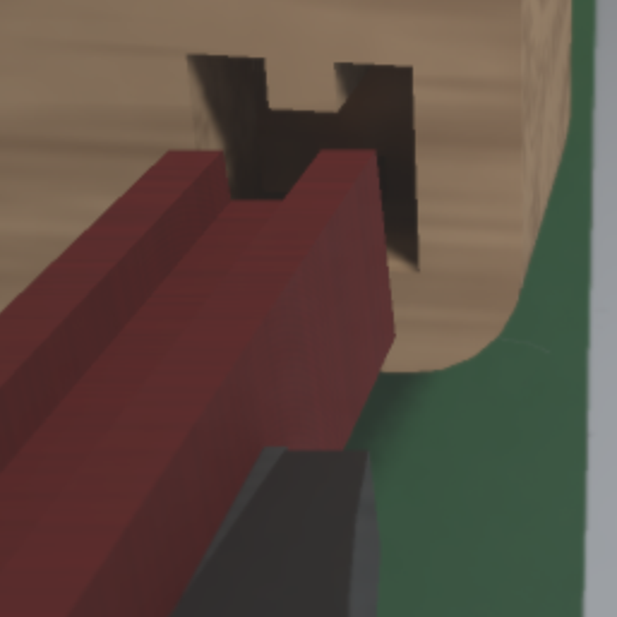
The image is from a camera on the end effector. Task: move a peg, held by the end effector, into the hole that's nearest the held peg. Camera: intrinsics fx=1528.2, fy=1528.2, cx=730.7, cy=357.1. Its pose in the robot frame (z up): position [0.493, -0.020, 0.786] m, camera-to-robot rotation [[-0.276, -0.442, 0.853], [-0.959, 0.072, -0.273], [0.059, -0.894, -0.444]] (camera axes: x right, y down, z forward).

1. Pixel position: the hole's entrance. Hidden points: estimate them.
[306, 166]

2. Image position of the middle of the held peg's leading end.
[285, 246]

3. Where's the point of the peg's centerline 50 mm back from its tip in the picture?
[33, 604]

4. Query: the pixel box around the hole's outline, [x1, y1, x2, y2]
[188, 54, 418, 271]

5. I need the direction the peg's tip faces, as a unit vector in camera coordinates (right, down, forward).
[0.01, -0.44, 0.90]

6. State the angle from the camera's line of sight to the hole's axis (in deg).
25°

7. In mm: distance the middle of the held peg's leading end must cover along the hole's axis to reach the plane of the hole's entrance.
8 mm

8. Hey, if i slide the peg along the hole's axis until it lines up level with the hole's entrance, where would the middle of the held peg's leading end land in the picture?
[309, 211]

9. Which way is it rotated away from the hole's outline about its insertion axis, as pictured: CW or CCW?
CCW

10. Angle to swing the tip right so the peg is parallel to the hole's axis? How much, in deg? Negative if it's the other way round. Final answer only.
0

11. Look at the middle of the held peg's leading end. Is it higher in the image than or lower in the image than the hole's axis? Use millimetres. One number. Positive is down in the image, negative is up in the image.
4

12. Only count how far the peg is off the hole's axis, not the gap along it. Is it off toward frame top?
No

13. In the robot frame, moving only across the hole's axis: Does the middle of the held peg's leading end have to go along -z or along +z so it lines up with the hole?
+z

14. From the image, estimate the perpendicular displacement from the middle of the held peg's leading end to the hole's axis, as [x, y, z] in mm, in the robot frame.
[0.0, 0.0, 4.1]

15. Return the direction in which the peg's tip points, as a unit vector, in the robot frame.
[0.96, -0.28, 0.00]

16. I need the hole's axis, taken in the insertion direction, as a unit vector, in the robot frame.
[0.96, -0.28, 0.00]

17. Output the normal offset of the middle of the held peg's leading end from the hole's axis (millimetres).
4 mm
